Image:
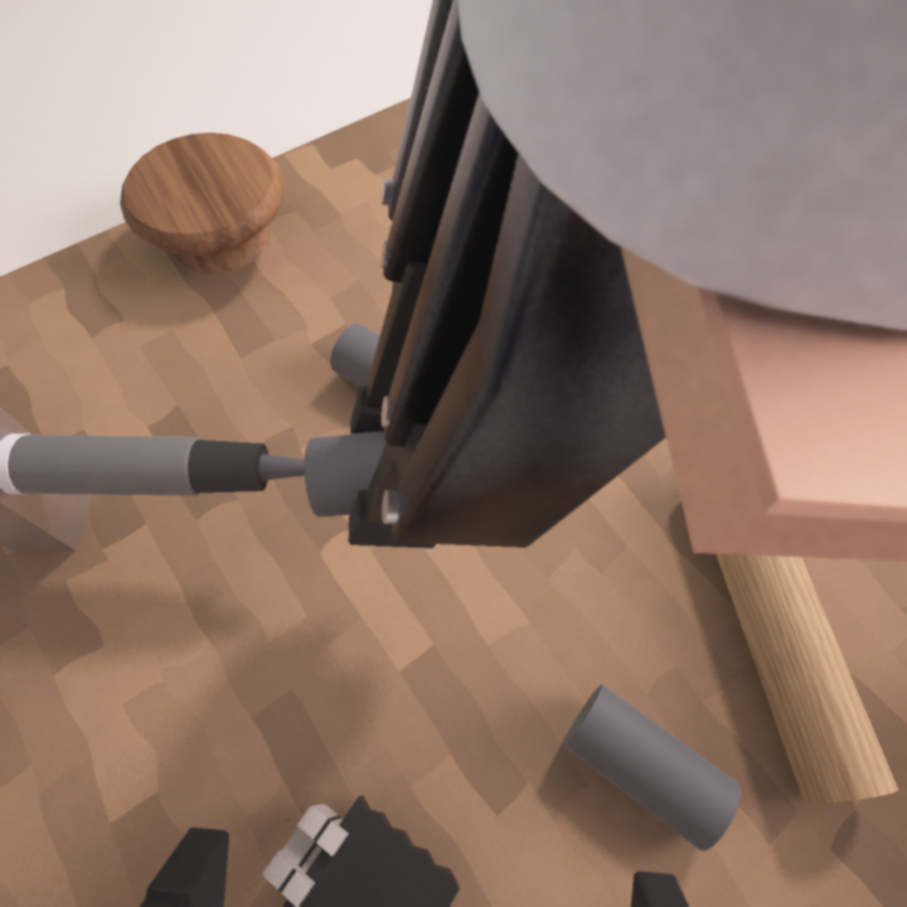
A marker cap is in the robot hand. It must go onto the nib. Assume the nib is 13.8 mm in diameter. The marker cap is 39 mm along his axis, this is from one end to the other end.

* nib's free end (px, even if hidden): (305, 467)
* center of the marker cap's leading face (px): (315, 477)
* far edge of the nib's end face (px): (307, 467)
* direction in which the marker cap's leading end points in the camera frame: [-1.00, 0.09, 0.05]
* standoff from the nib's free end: 6 mm
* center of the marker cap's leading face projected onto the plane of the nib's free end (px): (288, 477)
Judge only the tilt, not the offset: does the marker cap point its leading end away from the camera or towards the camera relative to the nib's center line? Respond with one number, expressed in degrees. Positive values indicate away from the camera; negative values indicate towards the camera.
3
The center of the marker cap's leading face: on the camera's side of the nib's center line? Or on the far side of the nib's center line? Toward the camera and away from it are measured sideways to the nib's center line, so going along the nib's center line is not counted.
camera's side
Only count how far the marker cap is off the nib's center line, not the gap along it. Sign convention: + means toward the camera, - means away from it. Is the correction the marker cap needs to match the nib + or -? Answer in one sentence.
The correction is -.
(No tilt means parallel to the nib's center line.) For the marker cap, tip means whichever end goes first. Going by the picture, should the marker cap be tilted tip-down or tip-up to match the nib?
tip-up
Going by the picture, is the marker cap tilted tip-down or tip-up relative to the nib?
tip-down
